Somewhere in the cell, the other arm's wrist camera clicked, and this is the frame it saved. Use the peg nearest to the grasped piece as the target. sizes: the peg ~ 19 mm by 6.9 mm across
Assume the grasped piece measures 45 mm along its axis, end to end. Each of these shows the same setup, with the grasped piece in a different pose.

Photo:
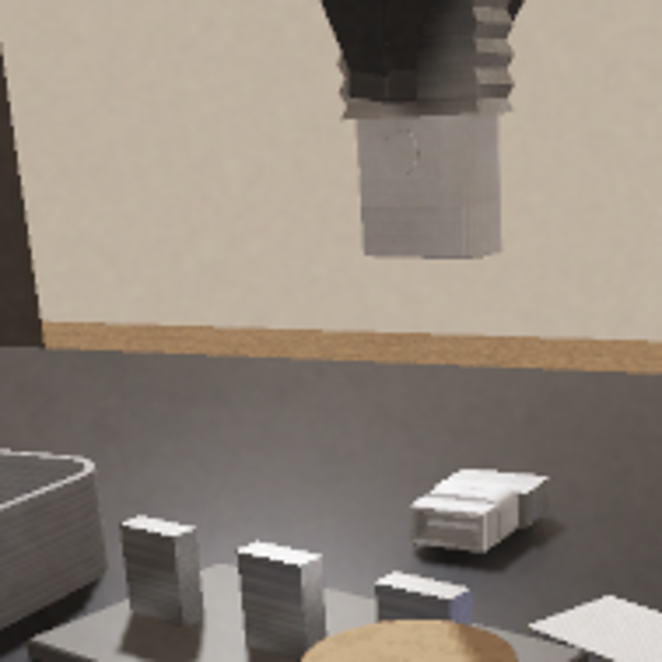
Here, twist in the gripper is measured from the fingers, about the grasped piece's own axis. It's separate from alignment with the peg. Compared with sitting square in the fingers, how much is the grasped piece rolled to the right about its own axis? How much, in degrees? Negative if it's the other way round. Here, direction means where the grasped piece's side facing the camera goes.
0
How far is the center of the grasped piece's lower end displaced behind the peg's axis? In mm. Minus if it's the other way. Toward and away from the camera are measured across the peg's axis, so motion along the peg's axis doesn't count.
+3
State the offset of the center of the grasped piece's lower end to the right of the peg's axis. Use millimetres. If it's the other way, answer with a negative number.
+4
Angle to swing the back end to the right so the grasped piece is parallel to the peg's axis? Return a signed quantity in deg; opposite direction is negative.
+1
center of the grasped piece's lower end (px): (432, 254)
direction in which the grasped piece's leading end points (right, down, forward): [0.04, 0.93, 0.37]

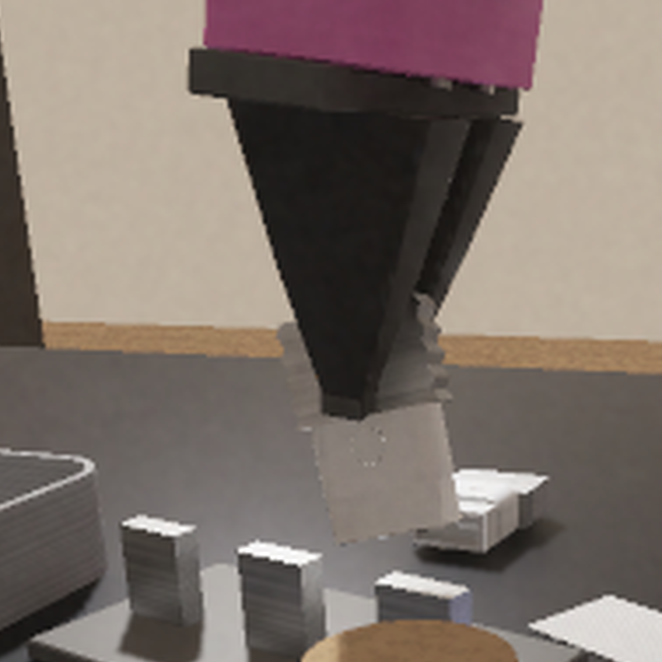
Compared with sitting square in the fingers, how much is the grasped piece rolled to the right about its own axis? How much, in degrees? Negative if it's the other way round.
+1
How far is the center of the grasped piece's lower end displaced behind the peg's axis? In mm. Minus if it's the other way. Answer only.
+3
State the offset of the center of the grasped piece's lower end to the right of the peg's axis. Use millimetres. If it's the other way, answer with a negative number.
-4
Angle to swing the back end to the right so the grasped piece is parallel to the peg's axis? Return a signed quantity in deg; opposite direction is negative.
+9
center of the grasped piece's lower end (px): (399, 532)
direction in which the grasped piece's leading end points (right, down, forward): [0.20, 0.97, 0.12]

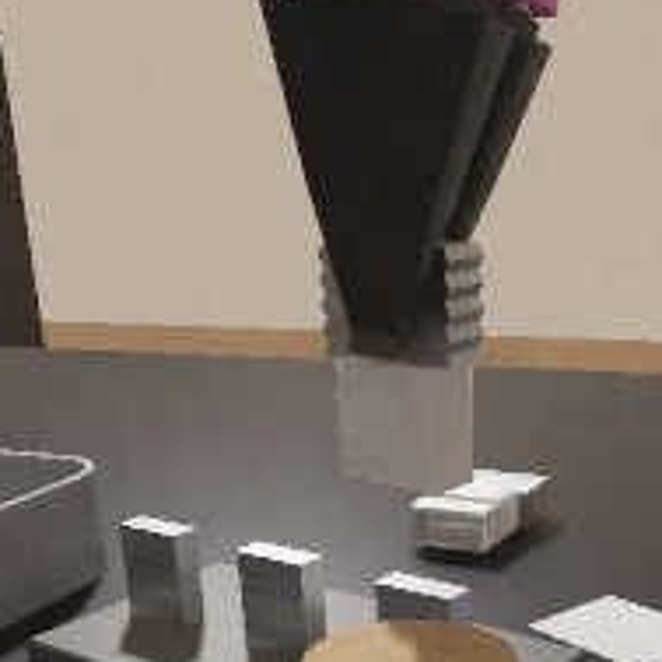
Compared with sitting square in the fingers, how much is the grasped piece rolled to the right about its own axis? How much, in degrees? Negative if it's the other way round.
-25
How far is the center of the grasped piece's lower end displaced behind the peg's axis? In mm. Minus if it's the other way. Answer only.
-1
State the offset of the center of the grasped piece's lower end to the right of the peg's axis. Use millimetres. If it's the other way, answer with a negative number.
-2
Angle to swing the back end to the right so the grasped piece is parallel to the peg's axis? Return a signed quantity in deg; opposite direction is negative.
0
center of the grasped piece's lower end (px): (408, 480)
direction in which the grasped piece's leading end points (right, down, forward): [0.03, 0.93, 0.36]

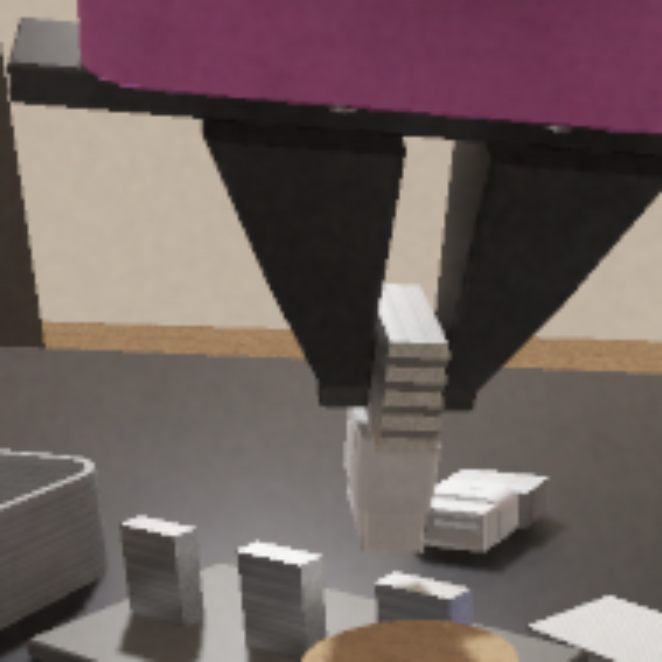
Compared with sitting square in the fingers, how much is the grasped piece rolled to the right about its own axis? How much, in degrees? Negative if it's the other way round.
+1
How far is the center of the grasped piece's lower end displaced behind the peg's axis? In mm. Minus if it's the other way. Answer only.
+7
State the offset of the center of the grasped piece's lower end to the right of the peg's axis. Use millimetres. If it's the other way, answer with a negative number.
-7
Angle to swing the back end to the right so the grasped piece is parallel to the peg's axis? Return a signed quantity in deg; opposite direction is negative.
-8
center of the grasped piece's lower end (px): (383, 521)
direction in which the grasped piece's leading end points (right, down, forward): [-0.12, 0.82, 0.56]

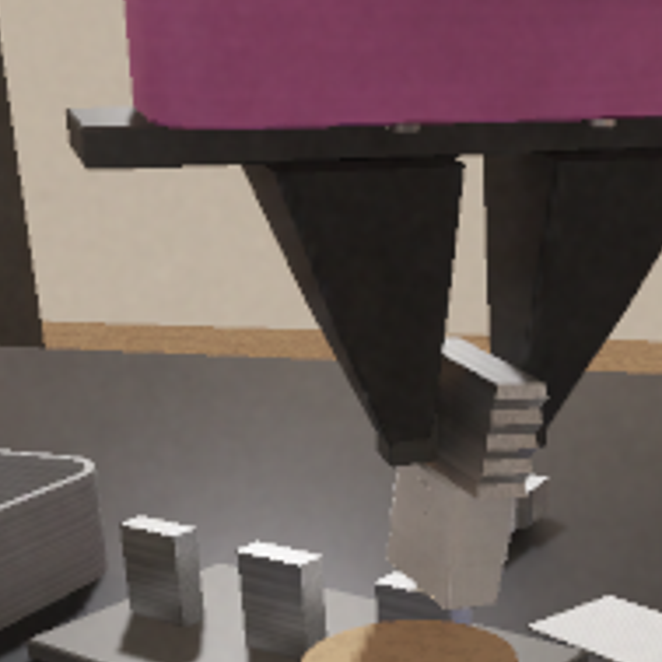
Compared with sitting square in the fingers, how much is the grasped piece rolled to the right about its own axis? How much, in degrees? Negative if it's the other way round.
+10
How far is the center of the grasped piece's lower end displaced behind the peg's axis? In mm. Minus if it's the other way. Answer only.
-5
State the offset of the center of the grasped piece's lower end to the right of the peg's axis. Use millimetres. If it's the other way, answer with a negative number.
+4
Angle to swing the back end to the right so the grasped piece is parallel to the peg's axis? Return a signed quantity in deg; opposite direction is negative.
-10
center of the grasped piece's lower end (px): (439, 581)
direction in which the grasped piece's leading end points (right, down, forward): [-0.16, 0.89, 0.42]

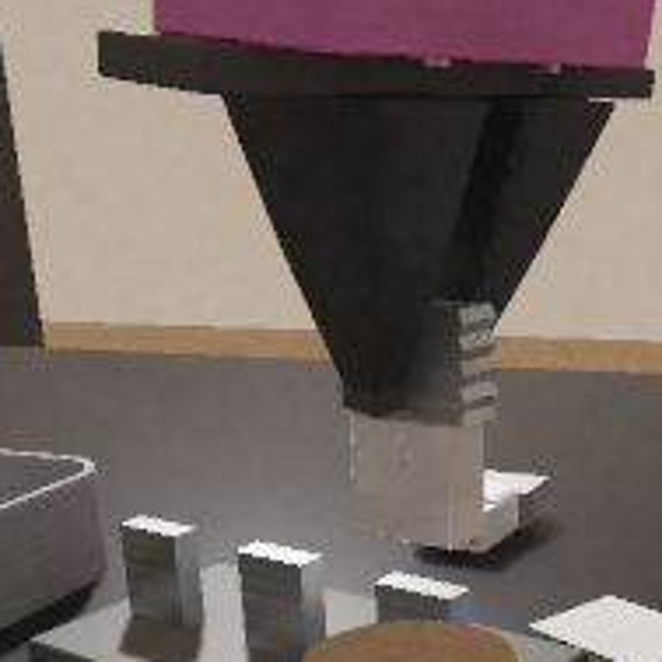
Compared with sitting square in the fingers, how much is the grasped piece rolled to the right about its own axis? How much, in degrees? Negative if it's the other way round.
0
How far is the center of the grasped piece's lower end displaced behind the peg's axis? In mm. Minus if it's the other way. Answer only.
0
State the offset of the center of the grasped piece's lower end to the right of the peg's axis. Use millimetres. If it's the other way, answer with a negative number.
0
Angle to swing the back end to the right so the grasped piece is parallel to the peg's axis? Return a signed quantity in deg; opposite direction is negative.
0
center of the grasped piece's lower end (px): (420, 532)
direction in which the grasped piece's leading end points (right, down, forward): [0.03, 0.93, 0.36]

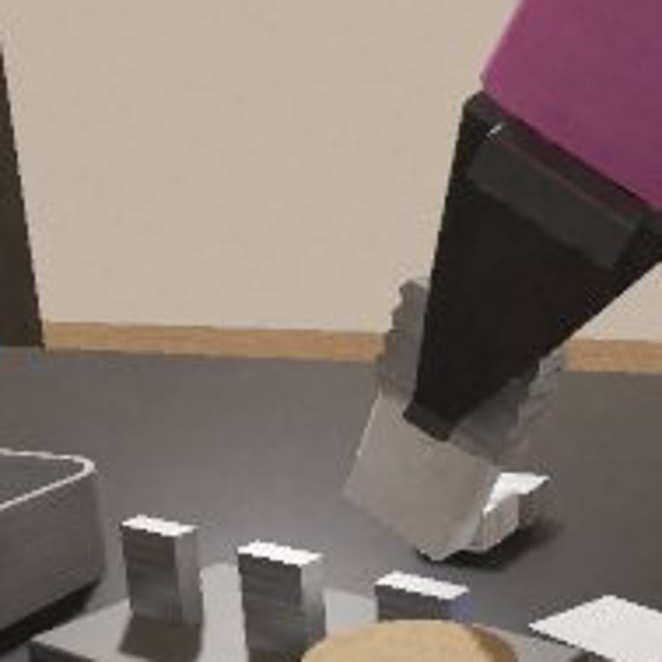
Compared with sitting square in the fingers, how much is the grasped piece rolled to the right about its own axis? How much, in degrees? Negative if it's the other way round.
-20
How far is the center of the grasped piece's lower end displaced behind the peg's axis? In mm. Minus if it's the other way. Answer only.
-5
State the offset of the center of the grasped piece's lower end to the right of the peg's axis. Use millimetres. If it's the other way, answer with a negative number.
-3
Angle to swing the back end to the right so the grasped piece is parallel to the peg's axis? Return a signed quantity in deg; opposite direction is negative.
-21
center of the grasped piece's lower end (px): (405, 519)
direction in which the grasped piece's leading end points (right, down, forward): [-0.34, 0.76, 0.55]

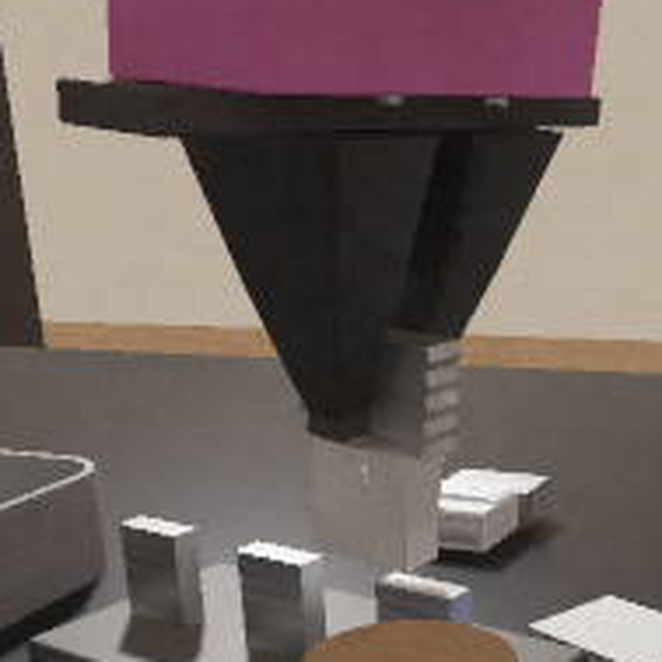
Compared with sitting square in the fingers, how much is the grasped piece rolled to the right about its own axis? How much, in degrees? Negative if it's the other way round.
0
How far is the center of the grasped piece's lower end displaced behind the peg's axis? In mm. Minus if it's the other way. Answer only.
+6
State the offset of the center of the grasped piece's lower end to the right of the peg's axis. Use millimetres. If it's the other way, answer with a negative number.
-10
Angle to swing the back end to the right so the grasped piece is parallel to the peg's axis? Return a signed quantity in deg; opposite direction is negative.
-4
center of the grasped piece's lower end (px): (373, 551)
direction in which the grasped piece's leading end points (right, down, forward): [-0.05, 0.91, 0.40]
